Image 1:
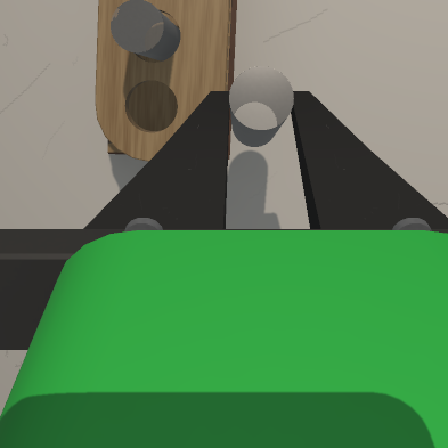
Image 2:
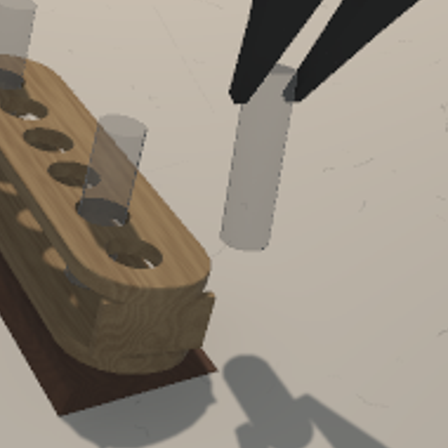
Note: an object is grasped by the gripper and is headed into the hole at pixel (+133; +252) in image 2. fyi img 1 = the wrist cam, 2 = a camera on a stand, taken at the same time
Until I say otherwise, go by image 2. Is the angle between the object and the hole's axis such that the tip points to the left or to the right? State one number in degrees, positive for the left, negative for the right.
-6
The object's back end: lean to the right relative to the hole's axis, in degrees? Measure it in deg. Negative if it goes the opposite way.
-6
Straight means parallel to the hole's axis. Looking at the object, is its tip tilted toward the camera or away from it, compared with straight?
toward
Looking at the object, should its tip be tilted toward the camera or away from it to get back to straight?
away
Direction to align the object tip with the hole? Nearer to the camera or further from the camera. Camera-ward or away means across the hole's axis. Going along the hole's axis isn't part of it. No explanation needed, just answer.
Nearer
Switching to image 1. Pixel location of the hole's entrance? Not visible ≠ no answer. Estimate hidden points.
[151, 106]
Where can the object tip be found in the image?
[254, 124]
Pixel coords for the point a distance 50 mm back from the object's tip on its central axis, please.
[260, 101]
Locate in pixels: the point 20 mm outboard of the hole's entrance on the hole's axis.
[140, 109]
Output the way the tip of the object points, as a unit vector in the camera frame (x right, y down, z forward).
[0.00, 0.14, 0.99]
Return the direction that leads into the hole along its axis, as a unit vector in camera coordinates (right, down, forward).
[0.00, -0.05, 1.00]
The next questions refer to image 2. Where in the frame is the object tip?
[243, 243]
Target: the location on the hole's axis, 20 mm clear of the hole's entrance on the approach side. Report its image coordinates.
[148, 194]
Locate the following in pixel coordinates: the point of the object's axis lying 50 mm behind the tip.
[269, 83]
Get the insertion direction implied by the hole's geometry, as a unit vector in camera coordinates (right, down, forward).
[-0.20, 0.87, 0.45]
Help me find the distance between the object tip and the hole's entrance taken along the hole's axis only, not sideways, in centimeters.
0.43 cm
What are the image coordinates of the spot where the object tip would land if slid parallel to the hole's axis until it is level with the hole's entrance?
[240, 255]
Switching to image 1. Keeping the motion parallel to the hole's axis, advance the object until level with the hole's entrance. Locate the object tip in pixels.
[254, 123]
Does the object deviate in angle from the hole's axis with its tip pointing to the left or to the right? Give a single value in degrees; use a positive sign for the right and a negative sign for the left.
0
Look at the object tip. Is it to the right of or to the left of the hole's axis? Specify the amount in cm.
Right, 3.44 cm
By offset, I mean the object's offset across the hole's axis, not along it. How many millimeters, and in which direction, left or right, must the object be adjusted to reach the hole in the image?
34.4 mm, left
